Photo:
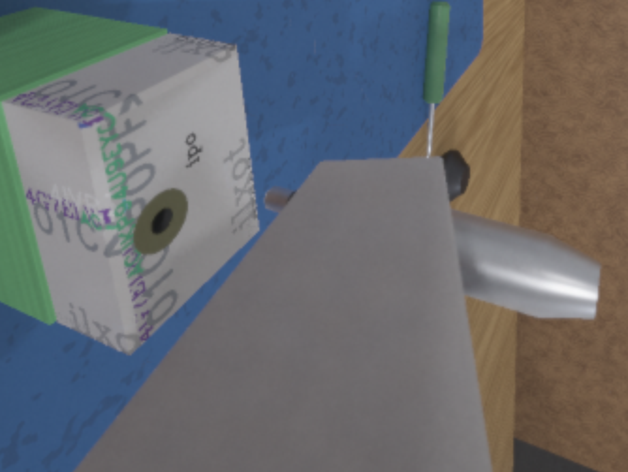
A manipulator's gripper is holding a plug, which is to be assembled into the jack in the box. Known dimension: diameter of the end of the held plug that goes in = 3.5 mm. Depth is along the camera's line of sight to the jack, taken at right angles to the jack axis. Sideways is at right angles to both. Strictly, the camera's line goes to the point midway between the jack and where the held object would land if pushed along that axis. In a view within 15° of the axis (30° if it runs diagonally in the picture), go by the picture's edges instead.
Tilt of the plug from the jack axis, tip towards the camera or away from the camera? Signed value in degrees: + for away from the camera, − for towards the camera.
-3
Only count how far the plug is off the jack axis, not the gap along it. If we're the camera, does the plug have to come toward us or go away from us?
toward us
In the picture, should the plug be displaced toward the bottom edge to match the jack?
Yes
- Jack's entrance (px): (161, 220)
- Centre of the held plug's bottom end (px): (269, 196)
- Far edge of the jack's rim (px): (170, 223)
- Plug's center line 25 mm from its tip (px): (416, 238)
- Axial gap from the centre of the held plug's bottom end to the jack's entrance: 12.2 mm
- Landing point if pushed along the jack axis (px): (209, 179)
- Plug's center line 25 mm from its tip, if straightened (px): (412, 237)
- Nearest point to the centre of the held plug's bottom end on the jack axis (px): (225, 242)
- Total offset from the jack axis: 9.2 mm
